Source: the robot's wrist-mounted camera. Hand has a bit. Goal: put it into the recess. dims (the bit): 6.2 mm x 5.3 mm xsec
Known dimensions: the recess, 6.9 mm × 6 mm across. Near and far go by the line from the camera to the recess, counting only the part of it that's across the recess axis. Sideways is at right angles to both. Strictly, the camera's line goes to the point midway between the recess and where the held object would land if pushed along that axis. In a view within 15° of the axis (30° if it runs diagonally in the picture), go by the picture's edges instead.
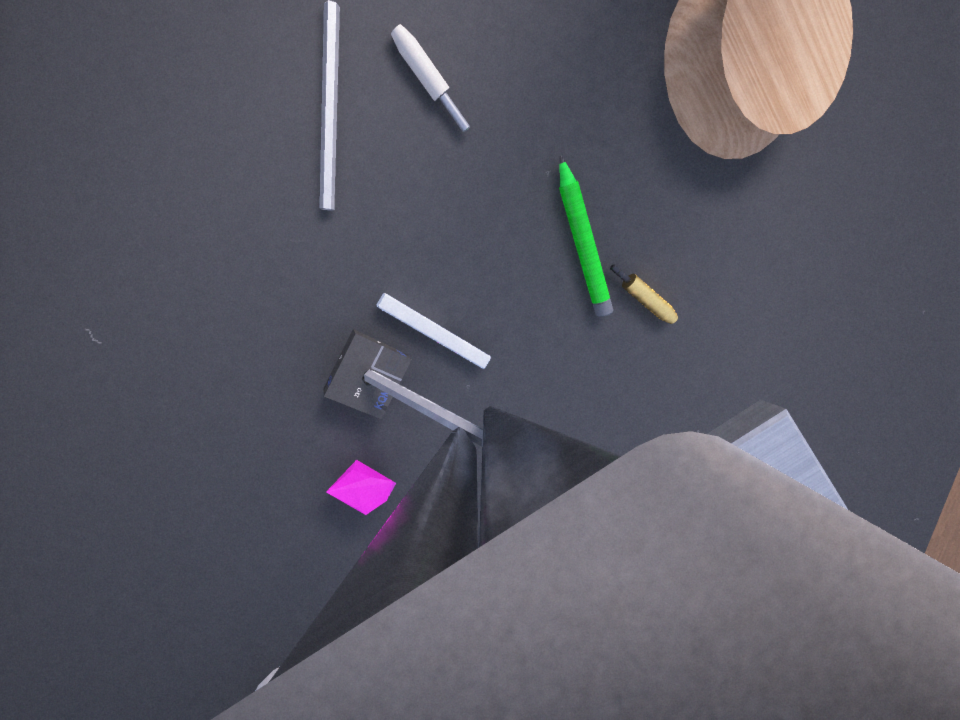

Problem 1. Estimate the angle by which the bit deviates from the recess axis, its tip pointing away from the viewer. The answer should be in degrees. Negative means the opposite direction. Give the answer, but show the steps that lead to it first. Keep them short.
Tip at [368, 375]
50 mm back along its center line: [443, 416]
If it were straight, that would be at [384, 409]
The difference has a component of 38.3 px away from the viewer
At about 2.49 px/mm, that's 38.3 / 2.49 = 15.4 mm
Its back end leans asin(15.4 / 50) = 18° that way, so its tip points toward the viewer
So: -18
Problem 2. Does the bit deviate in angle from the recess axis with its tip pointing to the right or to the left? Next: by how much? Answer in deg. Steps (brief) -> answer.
Tip at [368, 375]
50 mm back along its center line: [443, 416]
If it were straight, that would be at [384, 409]
The difference has a component of 51.9 px to the right
At about 2.71 px/mm, that's 51.9 / 2.71 = 19.2 mm
Its back end leans asin(19.2 / 50) = 23° that way, so its tip points to the left
So: 23° left
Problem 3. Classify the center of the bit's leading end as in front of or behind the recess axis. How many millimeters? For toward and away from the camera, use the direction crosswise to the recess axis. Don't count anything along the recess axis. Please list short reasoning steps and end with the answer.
Tip at [368, 375], recess at [370, 378]
Gap along the axis ≈ 2.4 mm
Pushed straight in, it lands at [368, 374]
Its miss has a component of 4.2 px toward the viewer
Scale that way ≈ 2.1 px/mm
Offset = 4.2 / 2.1 = 2.0 mm
So: 2.0 mm in front
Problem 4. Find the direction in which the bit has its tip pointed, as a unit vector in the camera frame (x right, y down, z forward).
[-0.73, -0.30, 0.62]
